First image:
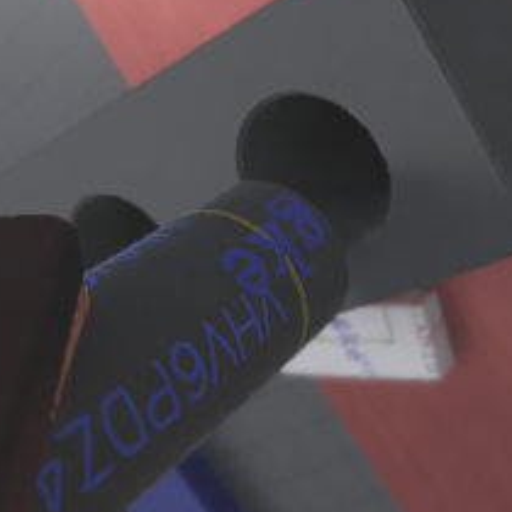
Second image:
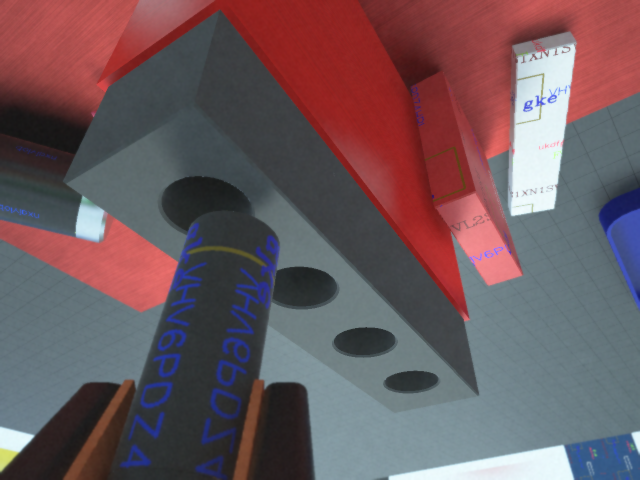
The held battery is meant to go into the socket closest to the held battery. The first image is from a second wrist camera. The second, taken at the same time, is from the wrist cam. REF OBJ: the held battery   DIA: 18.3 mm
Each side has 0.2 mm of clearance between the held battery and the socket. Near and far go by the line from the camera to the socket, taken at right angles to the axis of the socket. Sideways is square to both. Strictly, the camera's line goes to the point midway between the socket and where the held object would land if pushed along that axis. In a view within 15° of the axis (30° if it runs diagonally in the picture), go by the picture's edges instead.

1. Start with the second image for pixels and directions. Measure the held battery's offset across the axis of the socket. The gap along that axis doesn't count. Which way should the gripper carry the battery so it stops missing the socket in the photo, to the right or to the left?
It should carry it to the left.
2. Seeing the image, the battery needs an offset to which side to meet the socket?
The left
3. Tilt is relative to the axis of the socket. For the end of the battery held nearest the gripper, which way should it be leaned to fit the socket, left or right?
right
